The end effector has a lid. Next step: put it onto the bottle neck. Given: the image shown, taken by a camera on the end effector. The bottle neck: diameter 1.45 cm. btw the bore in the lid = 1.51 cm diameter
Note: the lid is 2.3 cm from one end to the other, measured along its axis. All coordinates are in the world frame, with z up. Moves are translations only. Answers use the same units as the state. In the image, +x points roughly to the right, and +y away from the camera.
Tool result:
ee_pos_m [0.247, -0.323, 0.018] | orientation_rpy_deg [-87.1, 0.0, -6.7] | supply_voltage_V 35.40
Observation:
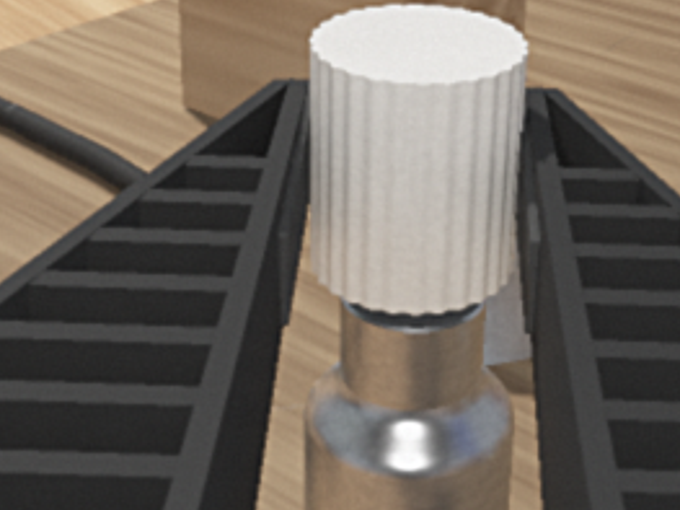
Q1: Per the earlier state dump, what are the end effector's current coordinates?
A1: [0.247, -0.323, 0.018]

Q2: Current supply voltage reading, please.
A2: 35.40 V

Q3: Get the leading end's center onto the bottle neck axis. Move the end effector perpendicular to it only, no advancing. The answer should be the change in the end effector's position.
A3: [0.000, 0.000, 0.000]
